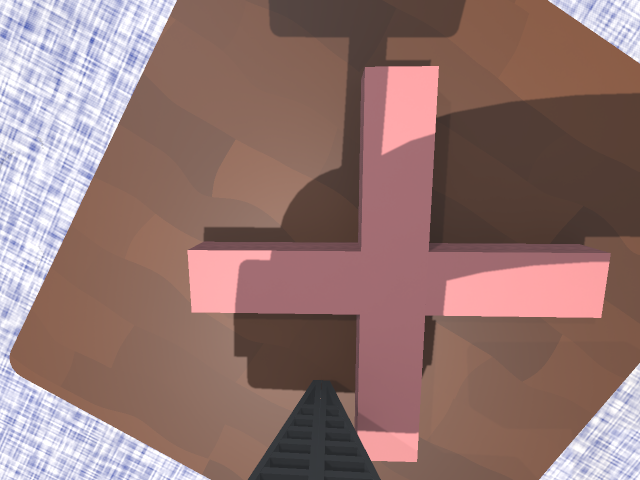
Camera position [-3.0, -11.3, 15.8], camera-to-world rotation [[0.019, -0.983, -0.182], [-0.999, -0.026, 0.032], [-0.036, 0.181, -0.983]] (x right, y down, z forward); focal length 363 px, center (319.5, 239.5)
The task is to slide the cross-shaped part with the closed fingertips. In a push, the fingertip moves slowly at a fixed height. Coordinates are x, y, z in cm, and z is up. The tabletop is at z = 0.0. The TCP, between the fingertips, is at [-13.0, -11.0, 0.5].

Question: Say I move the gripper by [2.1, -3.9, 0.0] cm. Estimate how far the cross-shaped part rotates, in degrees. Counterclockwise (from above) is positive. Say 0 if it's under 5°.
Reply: 20
